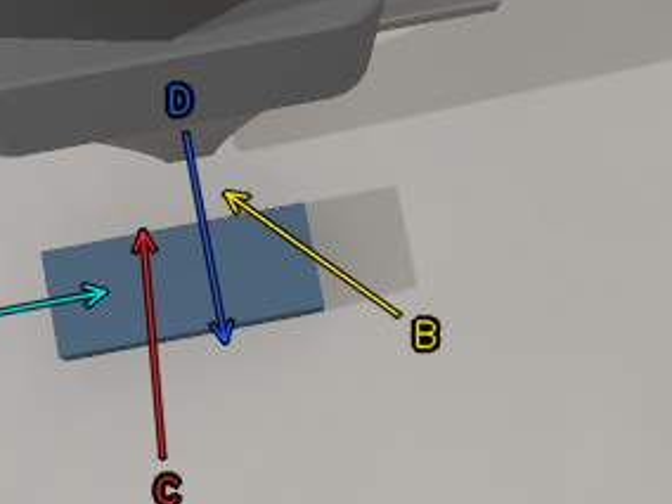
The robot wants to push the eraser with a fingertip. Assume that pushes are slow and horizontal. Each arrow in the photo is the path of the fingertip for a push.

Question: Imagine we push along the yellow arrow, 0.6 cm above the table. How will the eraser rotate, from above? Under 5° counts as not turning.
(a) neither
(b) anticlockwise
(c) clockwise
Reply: b
